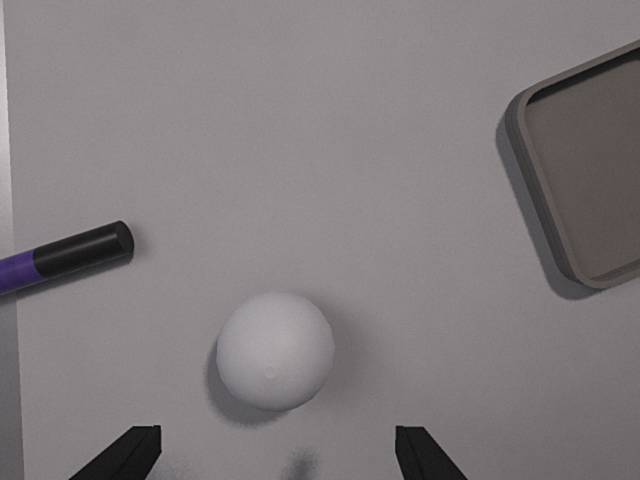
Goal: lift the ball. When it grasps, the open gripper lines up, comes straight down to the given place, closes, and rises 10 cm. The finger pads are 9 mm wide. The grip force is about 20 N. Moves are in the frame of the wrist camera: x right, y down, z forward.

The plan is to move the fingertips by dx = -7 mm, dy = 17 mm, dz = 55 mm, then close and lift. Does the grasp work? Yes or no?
No
